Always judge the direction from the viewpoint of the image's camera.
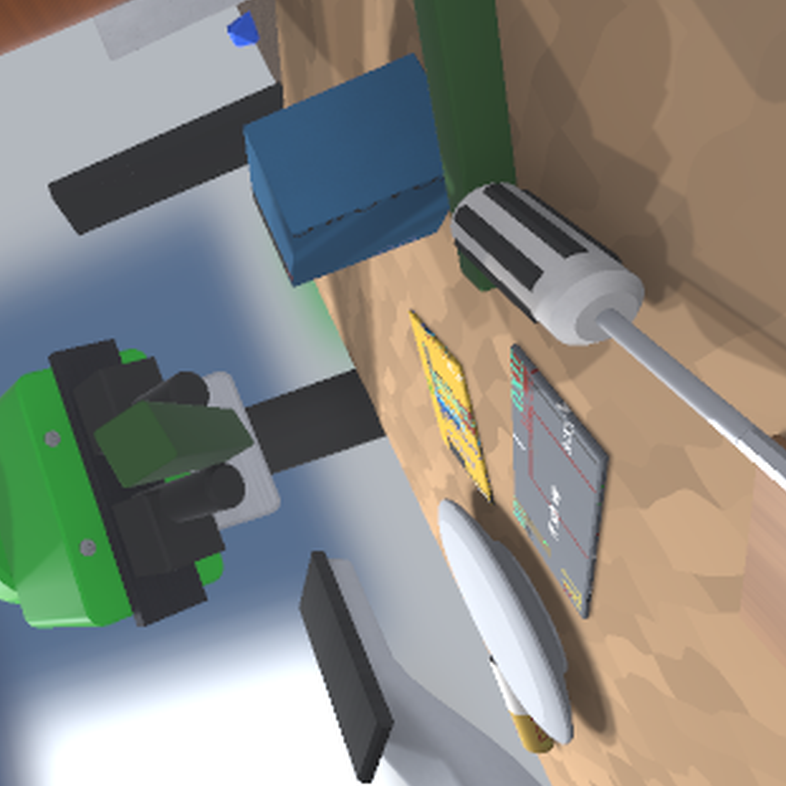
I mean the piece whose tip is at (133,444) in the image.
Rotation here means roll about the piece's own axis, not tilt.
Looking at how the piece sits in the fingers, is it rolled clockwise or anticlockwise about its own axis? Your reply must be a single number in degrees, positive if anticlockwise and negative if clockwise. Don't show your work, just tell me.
12

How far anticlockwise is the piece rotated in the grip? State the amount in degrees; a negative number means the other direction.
12
